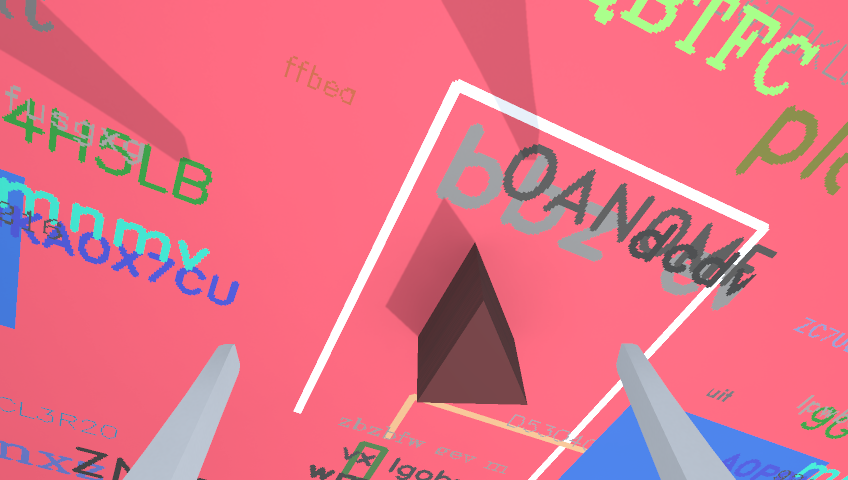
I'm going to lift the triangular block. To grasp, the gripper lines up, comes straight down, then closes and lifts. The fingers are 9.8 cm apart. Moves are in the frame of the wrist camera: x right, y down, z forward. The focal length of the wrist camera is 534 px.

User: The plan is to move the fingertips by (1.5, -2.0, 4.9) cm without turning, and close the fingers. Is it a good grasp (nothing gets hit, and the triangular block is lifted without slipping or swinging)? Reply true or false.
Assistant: true

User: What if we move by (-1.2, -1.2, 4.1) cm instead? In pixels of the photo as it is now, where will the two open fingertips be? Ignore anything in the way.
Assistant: (244, 293) and (538, 292)

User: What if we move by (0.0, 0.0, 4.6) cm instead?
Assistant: (284, 326) and (569, 325)
